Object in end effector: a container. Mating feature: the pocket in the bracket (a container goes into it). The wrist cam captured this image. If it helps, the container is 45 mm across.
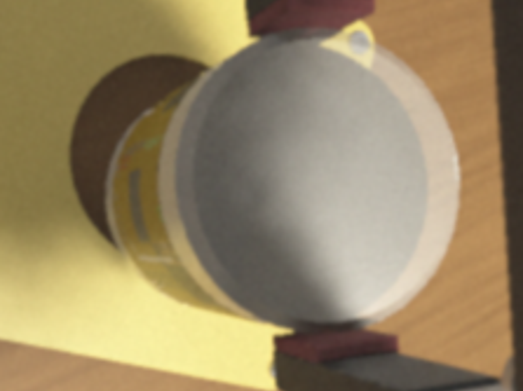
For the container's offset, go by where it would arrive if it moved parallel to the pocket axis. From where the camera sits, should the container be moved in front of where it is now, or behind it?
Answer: in front
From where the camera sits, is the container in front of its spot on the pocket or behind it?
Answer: behind
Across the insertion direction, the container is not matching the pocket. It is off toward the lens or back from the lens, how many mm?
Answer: Back from the lens, 1.1 mm.
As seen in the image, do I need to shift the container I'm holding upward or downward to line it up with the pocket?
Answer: upward
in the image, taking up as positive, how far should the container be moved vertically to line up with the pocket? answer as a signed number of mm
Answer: +8.5 mm
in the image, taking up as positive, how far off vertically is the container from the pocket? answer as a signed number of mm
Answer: -8.5 mm
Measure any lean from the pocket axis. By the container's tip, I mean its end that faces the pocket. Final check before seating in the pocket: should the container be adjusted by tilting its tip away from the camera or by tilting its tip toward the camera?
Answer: It should be adjusted by tilting its tip 12° toward the camera.
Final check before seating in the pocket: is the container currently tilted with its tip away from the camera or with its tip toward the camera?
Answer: It is tilted with its tip 12° away from the camera.
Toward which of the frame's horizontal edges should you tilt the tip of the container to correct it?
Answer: Toward the top edge
